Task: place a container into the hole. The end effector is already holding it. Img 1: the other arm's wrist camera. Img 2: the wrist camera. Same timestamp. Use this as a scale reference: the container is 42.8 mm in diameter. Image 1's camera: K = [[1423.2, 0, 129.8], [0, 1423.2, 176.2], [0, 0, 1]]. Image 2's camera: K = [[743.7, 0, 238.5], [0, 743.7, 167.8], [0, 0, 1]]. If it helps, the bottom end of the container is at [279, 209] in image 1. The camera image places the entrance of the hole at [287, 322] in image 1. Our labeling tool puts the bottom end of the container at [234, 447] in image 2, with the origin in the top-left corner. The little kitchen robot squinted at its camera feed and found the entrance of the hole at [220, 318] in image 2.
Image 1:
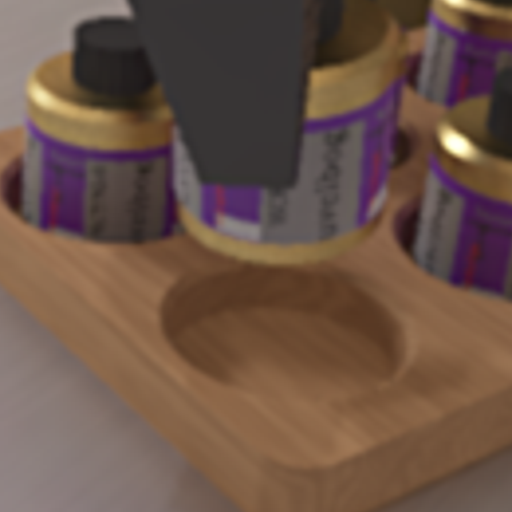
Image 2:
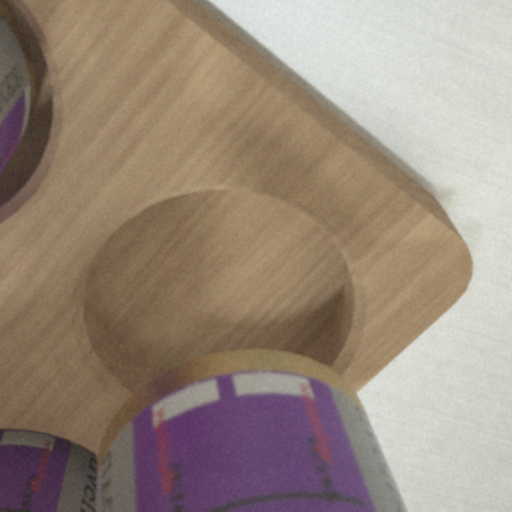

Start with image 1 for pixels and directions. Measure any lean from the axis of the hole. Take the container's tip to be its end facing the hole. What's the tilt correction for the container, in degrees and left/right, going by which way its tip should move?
4° left
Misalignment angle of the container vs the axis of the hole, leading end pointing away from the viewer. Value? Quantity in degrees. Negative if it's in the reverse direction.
+7
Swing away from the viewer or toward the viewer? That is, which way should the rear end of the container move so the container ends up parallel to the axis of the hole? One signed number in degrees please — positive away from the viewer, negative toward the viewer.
+7
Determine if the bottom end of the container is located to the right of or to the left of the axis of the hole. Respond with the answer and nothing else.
left
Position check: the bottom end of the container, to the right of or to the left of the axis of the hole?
left
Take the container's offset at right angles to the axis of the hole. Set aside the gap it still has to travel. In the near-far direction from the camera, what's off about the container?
It's too near the camera.
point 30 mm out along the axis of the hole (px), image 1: [303, 202]
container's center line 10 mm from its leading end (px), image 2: [244, 500]
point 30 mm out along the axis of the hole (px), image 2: [223, 432]
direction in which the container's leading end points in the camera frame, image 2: [-0.16, -0.45, 0.88]
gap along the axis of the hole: 28 mm
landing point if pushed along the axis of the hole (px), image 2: [229, 337]
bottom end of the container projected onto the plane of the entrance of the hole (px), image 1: [265, 322]
